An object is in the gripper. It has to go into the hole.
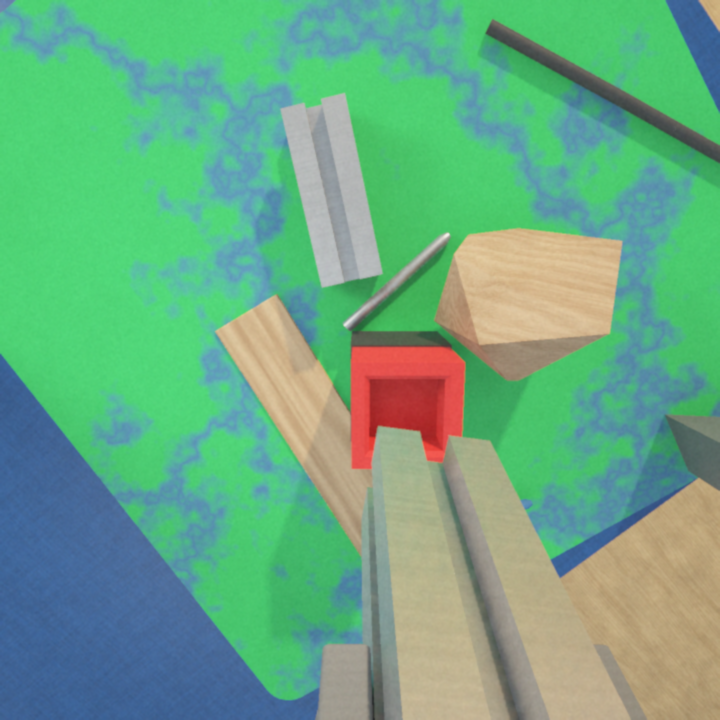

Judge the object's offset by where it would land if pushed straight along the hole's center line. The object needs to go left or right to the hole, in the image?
Right

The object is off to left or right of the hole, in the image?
Left

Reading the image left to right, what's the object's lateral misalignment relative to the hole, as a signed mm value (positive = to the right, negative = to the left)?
-0.8 mm

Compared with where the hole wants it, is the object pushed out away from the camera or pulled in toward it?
Pulled in

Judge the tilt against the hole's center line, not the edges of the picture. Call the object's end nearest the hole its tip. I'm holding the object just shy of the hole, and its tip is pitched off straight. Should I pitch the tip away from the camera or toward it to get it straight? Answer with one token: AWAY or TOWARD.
AWAY

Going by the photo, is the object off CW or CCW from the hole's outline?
It's off 8° CW.

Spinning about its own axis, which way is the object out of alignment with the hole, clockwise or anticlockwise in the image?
It's out clockwise.
